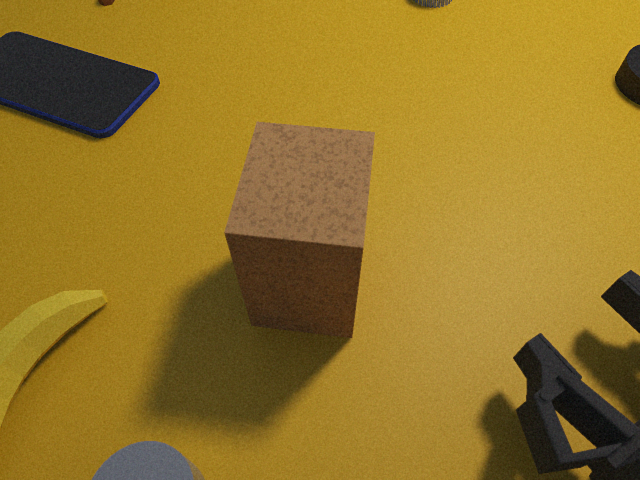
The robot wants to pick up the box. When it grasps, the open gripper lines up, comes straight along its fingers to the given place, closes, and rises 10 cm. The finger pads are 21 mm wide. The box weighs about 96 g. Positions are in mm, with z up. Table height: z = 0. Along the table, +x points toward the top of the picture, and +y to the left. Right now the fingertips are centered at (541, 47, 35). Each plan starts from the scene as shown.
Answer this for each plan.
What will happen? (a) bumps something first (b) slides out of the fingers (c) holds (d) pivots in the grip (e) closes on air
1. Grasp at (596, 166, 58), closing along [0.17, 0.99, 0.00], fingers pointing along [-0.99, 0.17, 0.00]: a
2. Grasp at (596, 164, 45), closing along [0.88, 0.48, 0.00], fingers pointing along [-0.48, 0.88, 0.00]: b
